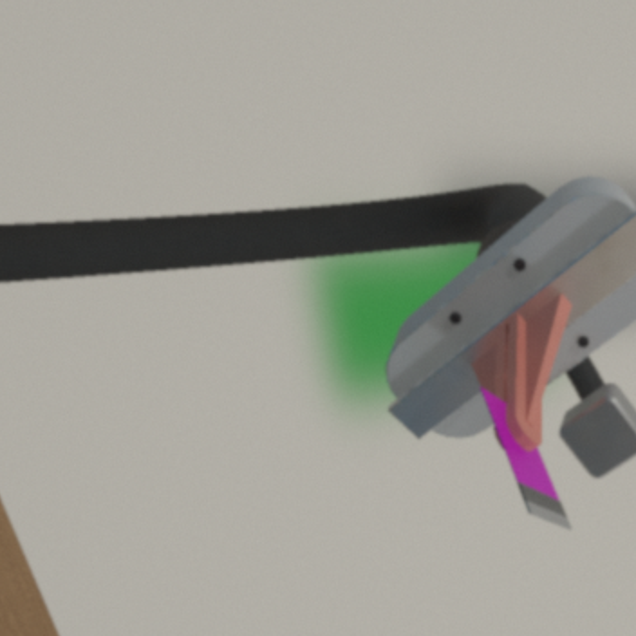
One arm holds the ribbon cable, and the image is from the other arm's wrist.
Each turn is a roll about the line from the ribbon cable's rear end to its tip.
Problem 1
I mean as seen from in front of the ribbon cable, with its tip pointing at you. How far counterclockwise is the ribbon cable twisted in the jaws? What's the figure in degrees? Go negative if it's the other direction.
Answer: -3
